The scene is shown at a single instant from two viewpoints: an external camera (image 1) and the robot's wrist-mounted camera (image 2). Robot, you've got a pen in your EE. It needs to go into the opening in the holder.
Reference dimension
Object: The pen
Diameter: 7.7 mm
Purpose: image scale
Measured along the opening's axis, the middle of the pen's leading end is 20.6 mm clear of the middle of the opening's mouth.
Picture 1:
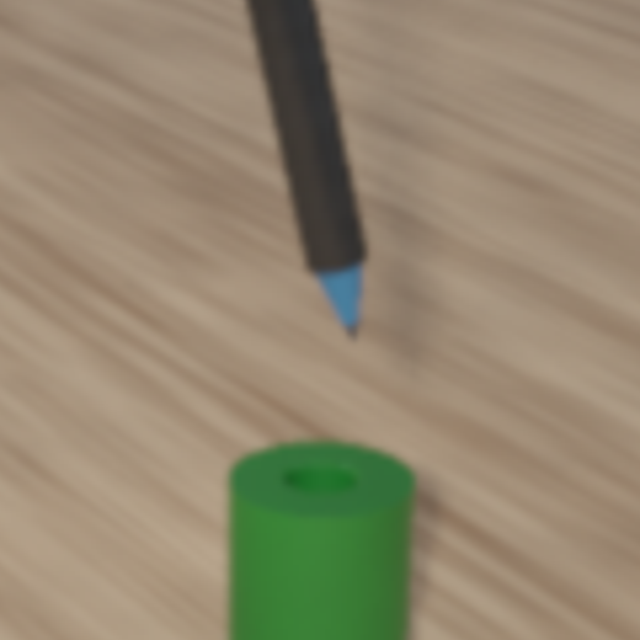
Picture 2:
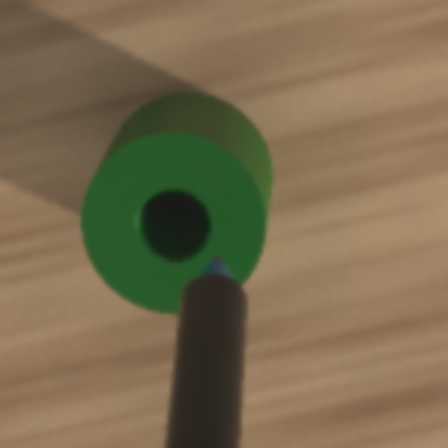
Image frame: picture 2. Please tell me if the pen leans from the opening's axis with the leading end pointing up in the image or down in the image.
up
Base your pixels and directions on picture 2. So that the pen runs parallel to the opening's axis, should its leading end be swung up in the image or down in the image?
down
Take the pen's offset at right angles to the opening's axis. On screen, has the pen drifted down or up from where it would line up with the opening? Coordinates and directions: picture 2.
Up
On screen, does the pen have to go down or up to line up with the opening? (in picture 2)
Down
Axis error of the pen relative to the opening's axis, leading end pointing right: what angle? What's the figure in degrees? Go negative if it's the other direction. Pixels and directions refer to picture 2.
-1
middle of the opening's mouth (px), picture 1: [321, 477]
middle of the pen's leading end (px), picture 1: [354, 339]
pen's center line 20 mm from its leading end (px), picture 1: [320, 184]
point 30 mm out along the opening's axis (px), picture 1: [327, 246]
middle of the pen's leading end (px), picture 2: [217, 257]
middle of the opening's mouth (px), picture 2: [173, 225]
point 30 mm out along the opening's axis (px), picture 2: [152, 290]
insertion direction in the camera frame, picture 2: [0.03, -0.36, 0.93]
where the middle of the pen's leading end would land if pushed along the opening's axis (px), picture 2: [226, 215]
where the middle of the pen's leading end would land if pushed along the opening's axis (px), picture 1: [349, 498]
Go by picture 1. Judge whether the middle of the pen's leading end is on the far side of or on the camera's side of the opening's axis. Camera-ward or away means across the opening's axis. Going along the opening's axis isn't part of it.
camera's side
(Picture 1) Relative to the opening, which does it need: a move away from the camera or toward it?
away
